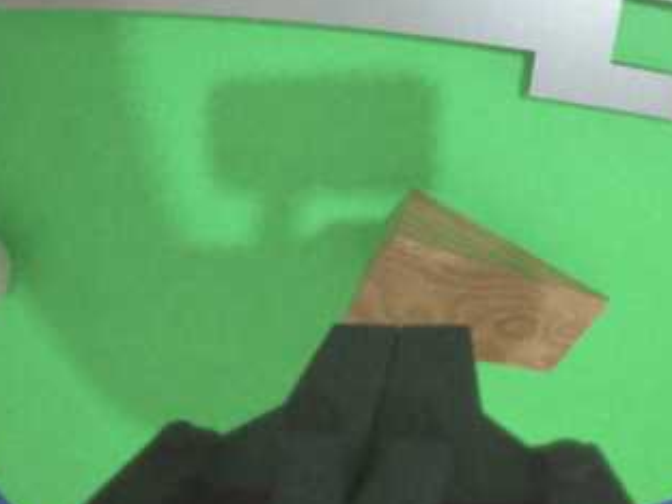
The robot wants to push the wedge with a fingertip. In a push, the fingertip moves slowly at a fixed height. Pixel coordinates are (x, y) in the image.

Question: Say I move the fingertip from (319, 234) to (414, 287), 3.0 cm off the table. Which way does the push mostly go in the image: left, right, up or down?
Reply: right

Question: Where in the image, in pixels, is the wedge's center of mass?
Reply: (456, 288)

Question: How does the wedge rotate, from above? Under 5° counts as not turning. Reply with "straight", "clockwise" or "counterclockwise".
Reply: straight
